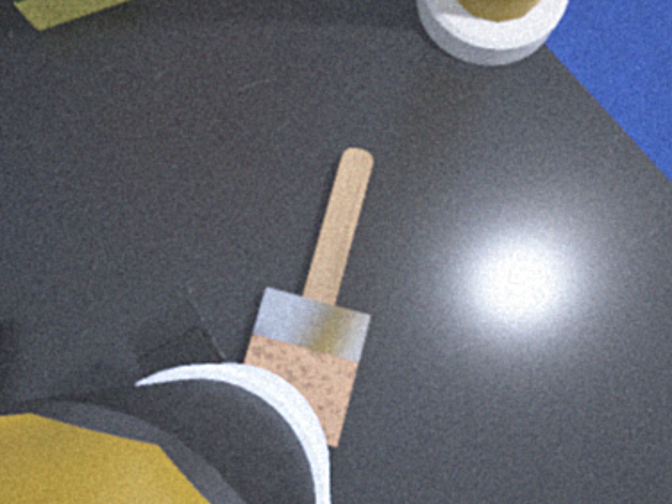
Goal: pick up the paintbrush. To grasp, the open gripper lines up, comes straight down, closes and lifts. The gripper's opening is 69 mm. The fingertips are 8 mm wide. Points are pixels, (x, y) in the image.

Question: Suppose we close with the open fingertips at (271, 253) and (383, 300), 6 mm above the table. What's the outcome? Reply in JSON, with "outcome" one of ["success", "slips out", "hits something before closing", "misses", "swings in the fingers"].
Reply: {"outcome": "success"}
